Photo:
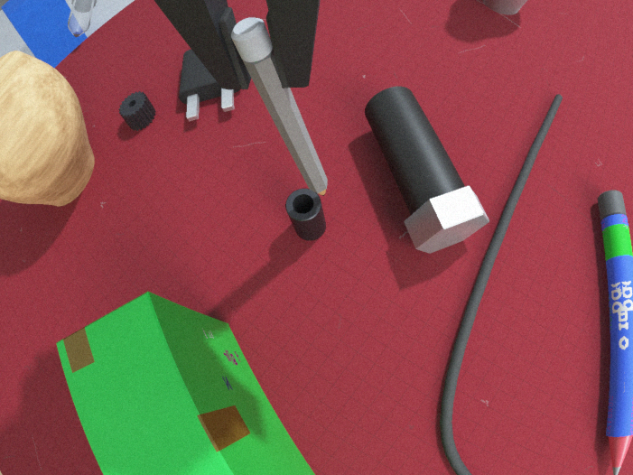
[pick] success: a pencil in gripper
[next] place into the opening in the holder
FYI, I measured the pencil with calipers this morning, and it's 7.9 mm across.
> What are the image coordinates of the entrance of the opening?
[303, 203]
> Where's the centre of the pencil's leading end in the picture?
[323, 195]
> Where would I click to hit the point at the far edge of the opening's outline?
[300, 194]
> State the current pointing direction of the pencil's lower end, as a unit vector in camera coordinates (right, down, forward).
[0.12, 0.44, 0.89]
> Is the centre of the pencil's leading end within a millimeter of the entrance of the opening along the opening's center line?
Yes
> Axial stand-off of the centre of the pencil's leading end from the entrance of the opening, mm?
0.2 mm
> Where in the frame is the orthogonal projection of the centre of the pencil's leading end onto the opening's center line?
[303, 203]
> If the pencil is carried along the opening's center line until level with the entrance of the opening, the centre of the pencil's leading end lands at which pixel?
[323, 195]
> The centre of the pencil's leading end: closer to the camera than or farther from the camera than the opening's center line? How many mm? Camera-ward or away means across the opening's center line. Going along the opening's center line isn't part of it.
1.4 mm farther
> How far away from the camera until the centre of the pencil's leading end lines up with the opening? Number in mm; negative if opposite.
-1.4
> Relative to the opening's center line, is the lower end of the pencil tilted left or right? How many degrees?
7 degrees right
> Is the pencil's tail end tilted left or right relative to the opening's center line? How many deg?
7 degrees left
